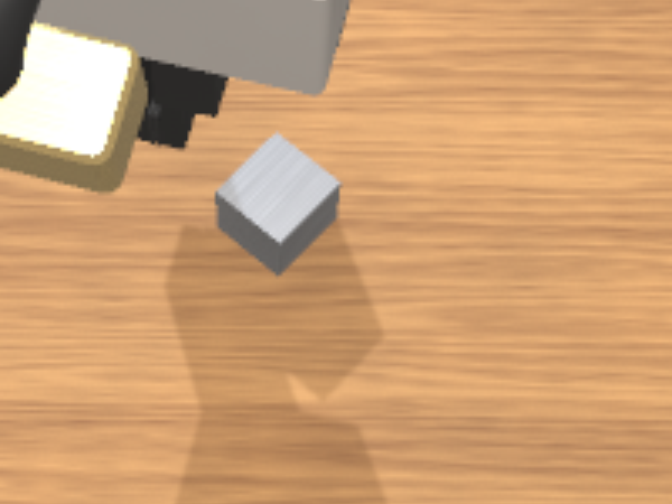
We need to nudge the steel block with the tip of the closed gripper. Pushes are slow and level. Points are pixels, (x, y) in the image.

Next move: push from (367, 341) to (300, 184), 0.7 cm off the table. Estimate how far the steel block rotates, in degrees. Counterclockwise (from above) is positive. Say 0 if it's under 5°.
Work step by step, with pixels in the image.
In the image, it goes mostly up.
The center of mass is at (277, 204). Projected to the push's height, it's at (277, 210).
The push's line passes right of the center of mass.
Pushing up, right of the center of mass, turns it counterclockwise.
Answer: 28
